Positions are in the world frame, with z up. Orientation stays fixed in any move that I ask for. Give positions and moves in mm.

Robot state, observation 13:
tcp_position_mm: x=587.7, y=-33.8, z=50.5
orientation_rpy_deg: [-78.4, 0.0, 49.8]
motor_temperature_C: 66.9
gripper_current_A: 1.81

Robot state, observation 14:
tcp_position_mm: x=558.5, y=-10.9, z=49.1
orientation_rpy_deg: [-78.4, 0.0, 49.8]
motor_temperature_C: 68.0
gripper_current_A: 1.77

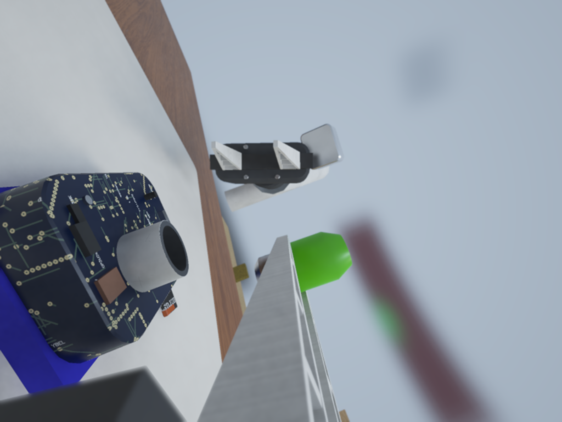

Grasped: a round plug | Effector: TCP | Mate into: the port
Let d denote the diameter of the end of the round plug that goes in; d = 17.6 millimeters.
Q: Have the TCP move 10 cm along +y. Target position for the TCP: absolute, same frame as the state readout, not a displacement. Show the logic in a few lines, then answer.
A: Now at x=558.5, y=-10.9, z=49.1
Move by x=0.0, y=100.0, z=0.0
x: 558.5 + 0.0 = 558.5
y: -10.9 + 100.0 = 89.1
z: 49.1 + 0.0 = 49.1
So: x=558.5, y=89.1, z=49.1
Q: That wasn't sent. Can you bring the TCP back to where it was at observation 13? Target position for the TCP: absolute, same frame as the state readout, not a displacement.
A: x=587.7, y=-33.8, z=50.5
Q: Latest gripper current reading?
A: 1.77 A
